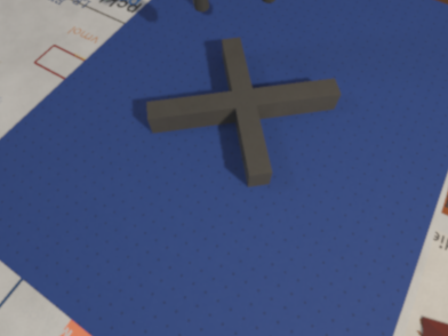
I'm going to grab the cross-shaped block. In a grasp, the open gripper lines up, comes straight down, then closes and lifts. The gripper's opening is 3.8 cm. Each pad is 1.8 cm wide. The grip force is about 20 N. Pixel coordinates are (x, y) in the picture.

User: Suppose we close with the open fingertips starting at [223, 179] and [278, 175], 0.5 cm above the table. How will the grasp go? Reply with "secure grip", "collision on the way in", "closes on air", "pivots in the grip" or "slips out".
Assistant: secure grip
